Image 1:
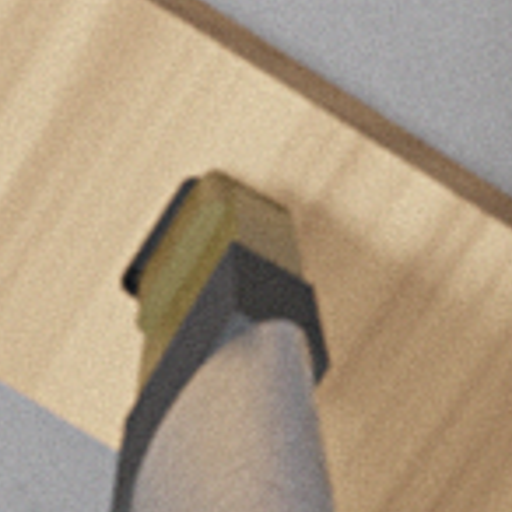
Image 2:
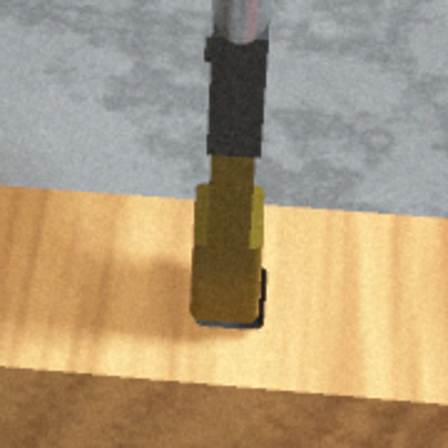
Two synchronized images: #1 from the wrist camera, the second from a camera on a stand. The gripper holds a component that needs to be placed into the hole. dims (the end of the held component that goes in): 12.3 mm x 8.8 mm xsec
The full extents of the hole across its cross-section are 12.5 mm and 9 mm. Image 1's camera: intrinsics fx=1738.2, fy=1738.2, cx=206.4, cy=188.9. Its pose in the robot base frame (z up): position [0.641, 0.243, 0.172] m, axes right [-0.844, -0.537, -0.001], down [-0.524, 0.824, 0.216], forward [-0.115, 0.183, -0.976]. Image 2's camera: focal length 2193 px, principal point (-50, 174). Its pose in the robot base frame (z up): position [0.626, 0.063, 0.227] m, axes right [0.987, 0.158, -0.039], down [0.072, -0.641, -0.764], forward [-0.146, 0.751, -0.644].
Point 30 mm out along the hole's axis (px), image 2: (242, 118)
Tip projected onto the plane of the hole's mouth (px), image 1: (216, 239)
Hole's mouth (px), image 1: (194, 255)
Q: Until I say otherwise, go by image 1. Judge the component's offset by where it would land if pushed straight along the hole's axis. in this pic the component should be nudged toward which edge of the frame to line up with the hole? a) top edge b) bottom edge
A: b
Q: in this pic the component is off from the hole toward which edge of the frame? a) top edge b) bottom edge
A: a
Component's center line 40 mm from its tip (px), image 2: (239, 44)
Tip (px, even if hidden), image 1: (216, 247)
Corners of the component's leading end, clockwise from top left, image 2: (193, 258), (257, 262), (256, 323), (190, 319)
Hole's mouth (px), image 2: (231, 295)
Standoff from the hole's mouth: 2.9 mm
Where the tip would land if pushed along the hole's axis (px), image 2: (223, 306)
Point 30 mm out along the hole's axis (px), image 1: (190, 364)
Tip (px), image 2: (224, 290)
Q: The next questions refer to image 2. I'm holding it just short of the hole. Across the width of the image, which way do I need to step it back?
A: To the right.
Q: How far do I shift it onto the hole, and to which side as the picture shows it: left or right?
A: 0.9 mm to the right
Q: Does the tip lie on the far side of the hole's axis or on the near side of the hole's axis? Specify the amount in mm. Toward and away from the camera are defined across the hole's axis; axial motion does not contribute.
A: Near side, 2.2 mm
